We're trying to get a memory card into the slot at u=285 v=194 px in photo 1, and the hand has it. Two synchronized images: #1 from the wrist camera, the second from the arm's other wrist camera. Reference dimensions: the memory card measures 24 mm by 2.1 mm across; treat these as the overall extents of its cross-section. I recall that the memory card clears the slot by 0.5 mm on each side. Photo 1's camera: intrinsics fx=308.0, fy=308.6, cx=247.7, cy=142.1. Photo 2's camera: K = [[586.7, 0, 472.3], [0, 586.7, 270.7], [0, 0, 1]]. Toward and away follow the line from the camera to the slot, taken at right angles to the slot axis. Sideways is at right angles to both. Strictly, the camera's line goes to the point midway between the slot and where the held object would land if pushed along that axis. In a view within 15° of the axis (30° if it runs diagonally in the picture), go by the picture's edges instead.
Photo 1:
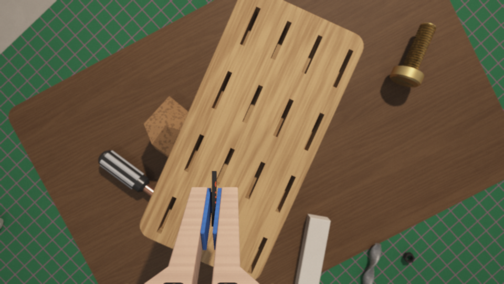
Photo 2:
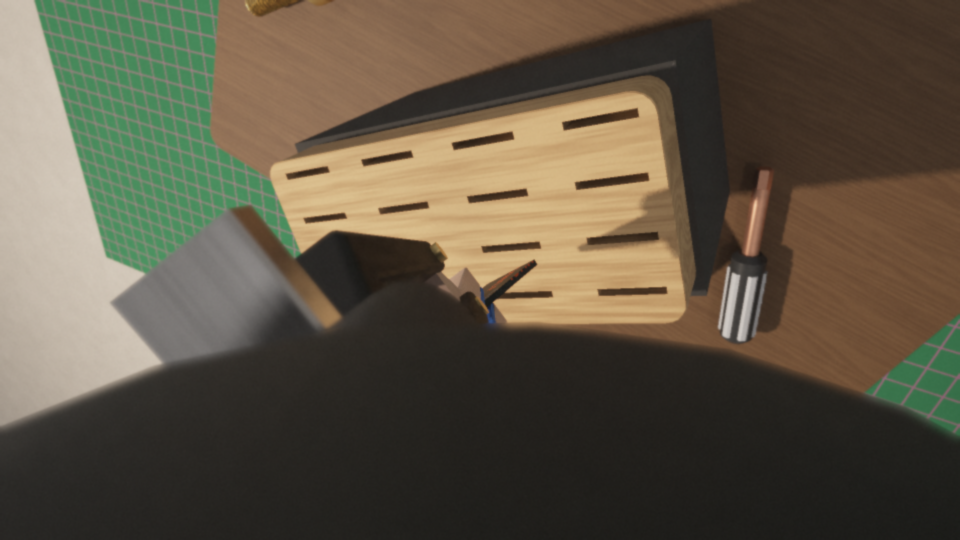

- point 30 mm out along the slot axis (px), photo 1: x=292, y=205
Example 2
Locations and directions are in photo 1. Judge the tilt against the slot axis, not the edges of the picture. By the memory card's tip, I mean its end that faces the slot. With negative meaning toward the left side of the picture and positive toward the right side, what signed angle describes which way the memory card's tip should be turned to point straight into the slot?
+6°
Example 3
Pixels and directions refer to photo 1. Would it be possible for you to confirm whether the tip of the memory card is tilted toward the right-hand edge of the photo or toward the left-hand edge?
It is tilted toward the left-hand edge.
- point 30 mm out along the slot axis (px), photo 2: x=443, y=167
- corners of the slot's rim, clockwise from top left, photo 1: x=291, y=175, x=295, y=177, x=279, y=213, x=275, y=211
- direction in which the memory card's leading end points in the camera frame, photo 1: [-0.10, 0.11, 0.99]
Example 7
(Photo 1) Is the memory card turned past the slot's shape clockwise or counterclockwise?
counterclockwise
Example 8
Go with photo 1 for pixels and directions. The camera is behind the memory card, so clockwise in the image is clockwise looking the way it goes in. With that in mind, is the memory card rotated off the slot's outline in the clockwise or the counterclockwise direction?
It's rotated off in the counterclockwise direction.
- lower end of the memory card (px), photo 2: x=511, y=274
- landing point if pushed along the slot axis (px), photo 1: x=219, y=185
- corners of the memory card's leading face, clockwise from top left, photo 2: x=487, y=283, x=534, y=258, x=538, y=264, x=491, y=288
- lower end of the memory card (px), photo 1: x=214, y=194
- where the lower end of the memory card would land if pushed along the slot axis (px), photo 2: x=538, y=240
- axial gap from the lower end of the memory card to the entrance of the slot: 27.1 mm
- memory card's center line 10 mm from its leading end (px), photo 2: x=495, y=287
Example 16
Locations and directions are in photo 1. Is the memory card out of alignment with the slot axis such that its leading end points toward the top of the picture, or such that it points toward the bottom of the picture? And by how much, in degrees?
9 degrees down
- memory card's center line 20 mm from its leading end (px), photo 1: x=214, y=196
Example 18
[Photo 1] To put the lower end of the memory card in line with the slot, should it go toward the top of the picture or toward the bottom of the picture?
down
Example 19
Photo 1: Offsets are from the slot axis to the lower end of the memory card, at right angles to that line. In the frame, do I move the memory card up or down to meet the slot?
down
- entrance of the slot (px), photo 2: x=482, y=141
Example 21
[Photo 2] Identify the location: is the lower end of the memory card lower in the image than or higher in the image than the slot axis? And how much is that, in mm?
40.4 mm lower
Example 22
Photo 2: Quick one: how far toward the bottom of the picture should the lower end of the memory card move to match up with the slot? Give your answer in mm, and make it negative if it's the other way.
-40.4
